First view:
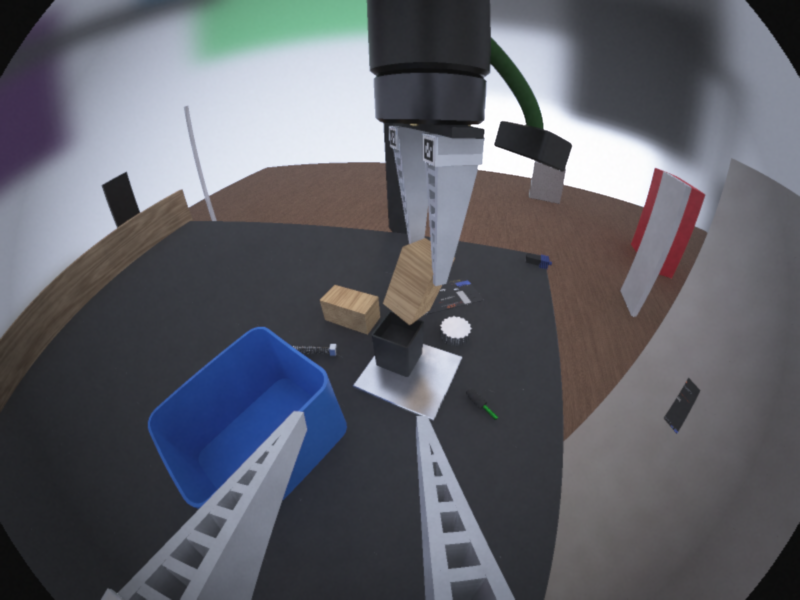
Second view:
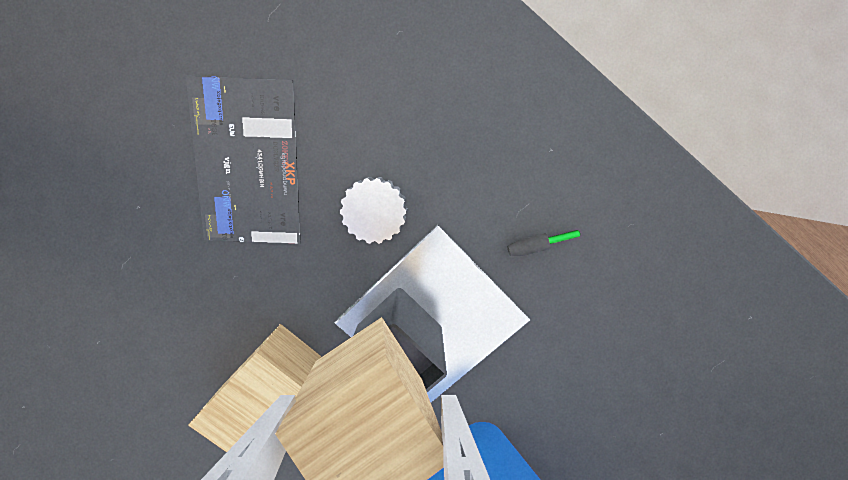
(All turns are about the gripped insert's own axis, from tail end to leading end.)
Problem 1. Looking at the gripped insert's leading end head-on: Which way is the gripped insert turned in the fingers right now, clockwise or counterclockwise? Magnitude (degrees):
clockwise, 33°
